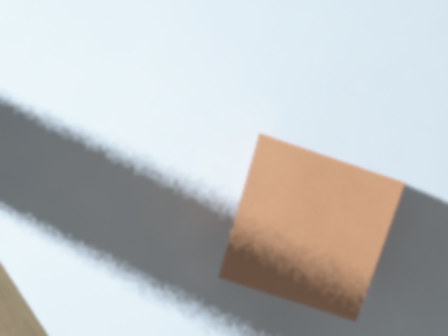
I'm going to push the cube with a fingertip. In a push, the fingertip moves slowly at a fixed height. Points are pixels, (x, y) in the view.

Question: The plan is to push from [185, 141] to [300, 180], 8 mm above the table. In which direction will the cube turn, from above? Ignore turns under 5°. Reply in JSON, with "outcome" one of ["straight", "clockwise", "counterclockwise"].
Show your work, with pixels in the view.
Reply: In the view, it goes mostly right.
The center of mass is at [312, 223]. Projected to the push's height, it's at [314, 219].
The push's line passes above the center of mass.
Pushing right, above the center of mass, turns it clockwise.
Answer: {"outcome": "clockwise"}
